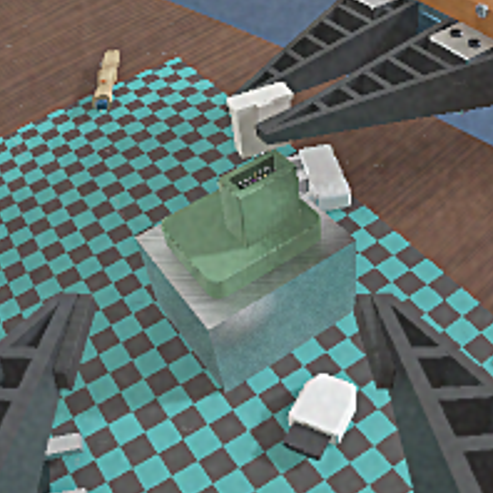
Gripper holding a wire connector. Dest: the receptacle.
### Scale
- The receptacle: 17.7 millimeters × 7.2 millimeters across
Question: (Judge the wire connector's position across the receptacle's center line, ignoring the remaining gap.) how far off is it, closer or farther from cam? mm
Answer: farther, 3.1 mm
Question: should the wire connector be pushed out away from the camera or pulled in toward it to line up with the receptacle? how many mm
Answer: pulled in toward the camera, 3.1 mm
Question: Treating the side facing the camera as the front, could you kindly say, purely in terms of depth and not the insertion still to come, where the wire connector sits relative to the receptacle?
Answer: Behind it
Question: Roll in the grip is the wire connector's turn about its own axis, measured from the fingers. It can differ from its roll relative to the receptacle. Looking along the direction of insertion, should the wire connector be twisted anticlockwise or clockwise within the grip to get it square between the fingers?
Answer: anticlockwise
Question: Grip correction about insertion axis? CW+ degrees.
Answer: -12°
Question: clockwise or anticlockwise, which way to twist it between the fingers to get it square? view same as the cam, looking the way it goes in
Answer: anticlockwise
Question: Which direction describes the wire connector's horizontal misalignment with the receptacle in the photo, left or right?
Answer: Right
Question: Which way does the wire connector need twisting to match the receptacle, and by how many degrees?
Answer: Counterclockwise, 12°
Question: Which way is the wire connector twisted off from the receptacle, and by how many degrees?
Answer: Clockwise, 12°
